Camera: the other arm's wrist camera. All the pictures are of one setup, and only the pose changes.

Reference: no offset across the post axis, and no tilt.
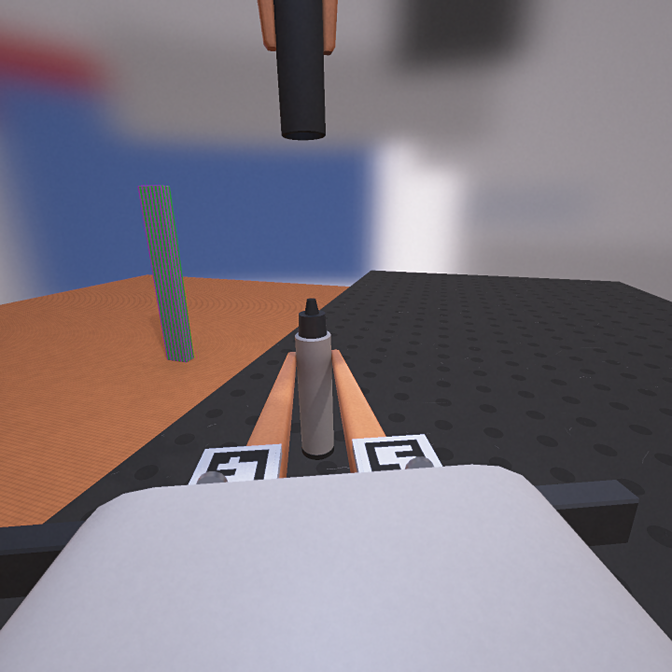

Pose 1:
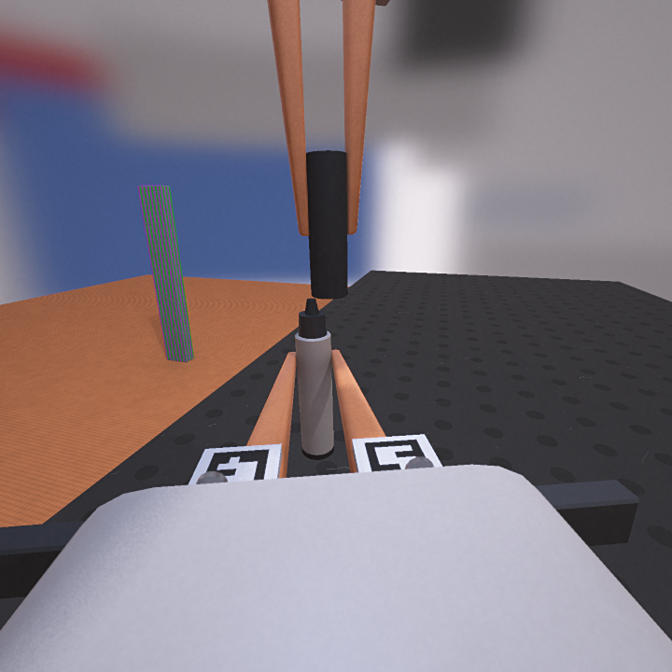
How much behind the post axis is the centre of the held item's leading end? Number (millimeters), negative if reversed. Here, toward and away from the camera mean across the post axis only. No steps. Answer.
5.7
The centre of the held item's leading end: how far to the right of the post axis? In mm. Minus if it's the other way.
7.7
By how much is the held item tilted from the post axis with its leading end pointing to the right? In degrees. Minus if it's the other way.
0
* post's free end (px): (311, 299)

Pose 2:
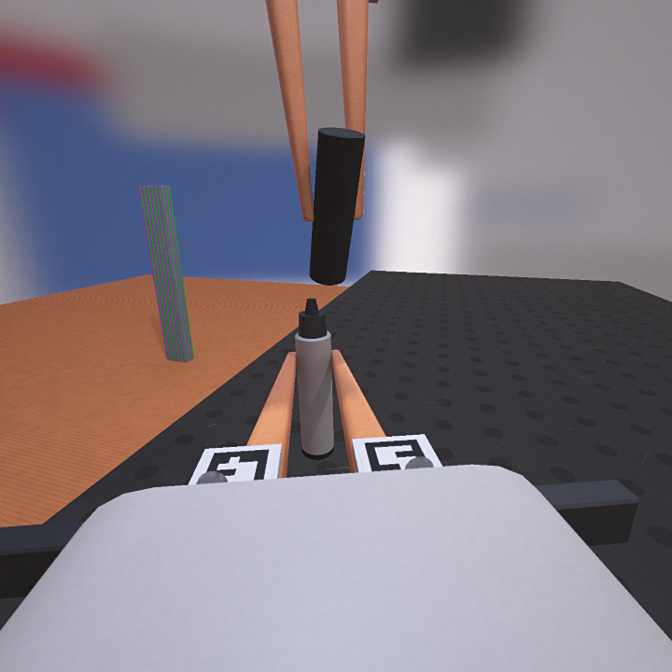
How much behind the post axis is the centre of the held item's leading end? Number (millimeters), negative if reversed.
8.3
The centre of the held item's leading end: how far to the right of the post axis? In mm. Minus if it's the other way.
7.2
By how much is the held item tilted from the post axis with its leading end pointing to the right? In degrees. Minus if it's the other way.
-6
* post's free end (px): (311, 299)

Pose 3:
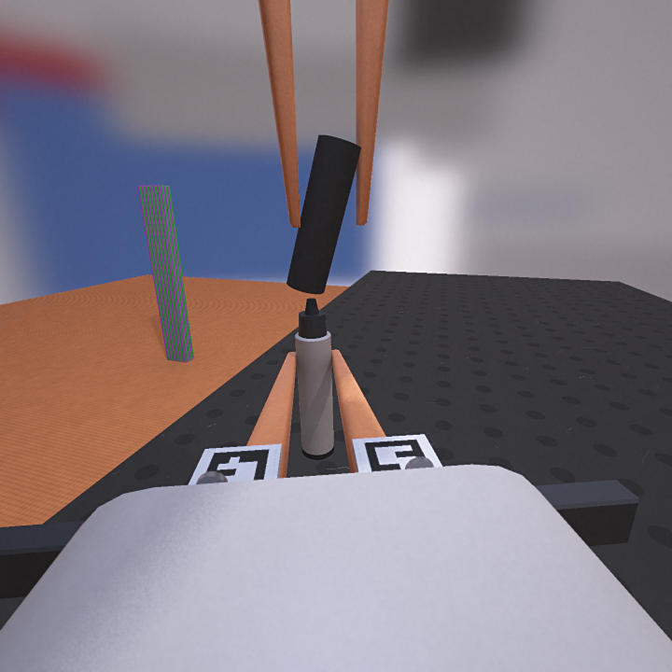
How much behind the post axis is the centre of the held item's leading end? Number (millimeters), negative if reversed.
-0.3
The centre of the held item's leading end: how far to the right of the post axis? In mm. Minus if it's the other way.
-2.2
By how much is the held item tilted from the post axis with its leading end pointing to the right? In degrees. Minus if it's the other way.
-16
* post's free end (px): (311, 299)

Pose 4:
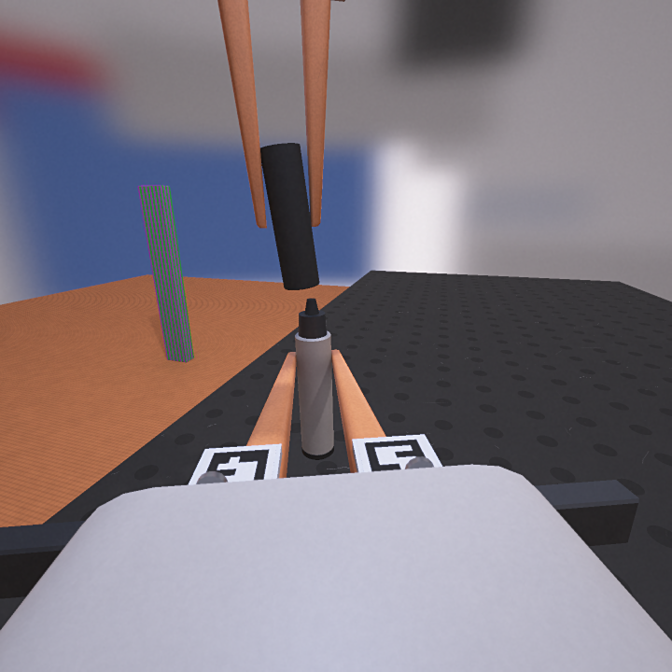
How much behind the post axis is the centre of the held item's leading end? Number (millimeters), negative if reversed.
10.7
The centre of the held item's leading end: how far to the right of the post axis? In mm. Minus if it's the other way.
-3.6
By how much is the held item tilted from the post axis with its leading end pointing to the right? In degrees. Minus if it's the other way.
6
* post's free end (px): (311, 299)

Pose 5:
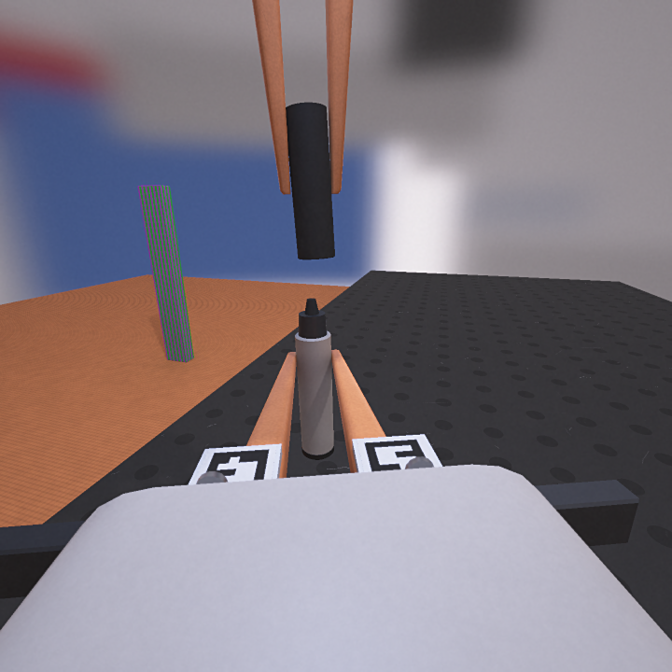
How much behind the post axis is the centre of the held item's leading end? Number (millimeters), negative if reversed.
8.1
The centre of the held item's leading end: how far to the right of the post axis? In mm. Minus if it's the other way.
3.0
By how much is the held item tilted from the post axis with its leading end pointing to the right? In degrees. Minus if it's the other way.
2
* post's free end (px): (311, 299)

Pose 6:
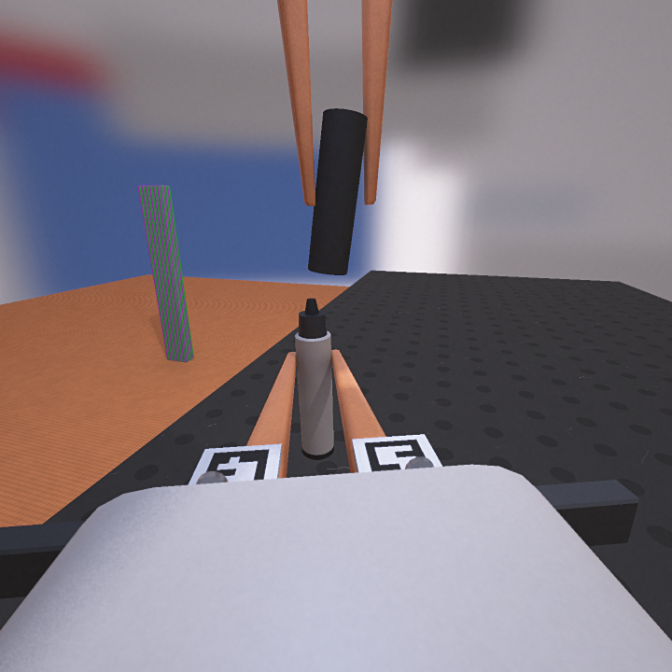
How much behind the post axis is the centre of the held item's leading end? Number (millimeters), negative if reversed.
-2.7
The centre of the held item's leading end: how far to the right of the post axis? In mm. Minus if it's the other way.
6.9
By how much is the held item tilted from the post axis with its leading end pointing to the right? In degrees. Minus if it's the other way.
-8
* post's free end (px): (311, 299)

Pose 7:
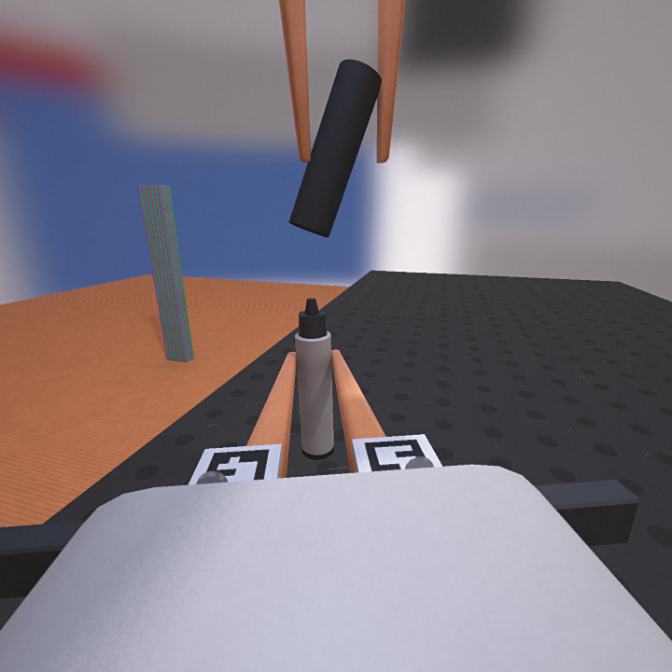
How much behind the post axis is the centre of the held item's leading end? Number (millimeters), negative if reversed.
-5.7
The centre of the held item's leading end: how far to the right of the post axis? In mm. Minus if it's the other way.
0.3
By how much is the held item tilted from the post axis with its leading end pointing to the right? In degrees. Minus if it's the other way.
-22
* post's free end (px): (311, 299)
